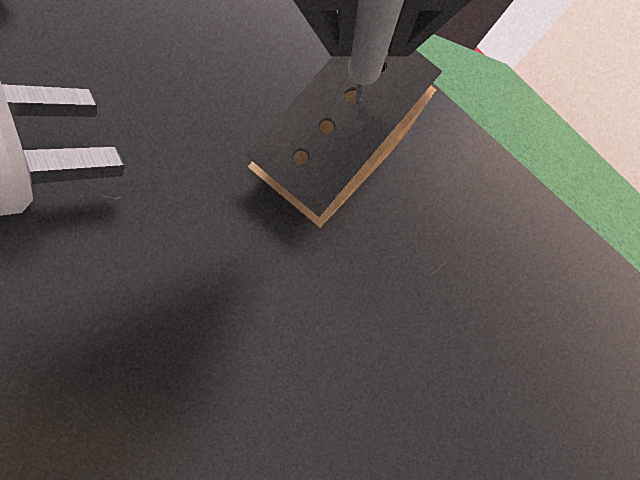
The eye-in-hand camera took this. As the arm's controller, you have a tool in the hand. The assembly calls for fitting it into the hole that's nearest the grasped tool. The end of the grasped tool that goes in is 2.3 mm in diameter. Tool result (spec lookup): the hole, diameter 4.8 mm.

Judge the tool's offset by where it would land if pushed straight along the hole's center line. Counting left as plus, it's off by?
-1.8 mm
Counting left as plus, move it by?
1.8 mm
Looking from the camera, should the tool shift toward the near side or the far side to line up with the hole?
Far side
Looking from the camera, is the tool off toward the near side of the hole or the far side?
Near side
